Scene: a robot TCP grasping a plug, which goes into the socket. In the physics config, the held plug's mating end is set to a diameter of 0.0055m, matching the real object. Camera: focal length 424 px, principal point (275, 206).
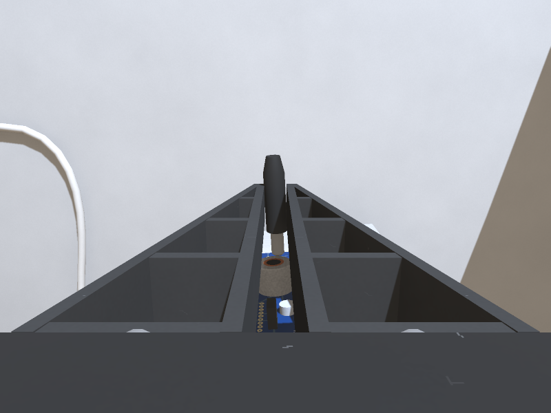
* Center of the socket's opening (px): (273, 262)
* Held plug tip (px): (278, 254)
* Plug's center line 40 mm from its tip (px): (273, 163)
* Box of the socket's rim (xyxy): [266, 259, 281, 265]
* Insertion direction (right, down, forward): [0.07, 0.97, 0.25]
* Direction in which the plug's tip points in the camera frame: [0.05, 0.96, 0.29]
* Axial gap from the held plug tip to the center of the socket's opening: 1.2 mm
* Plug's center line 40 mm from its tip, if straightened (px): (271, 162)
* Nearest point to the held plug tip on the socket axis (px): (273, 259)

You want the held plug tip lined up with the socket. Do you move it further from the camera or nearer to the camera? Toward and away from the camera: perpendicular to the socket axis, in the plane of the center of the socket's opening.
Nearer

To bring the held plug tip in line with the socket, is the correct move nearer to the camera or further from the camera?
Nearer
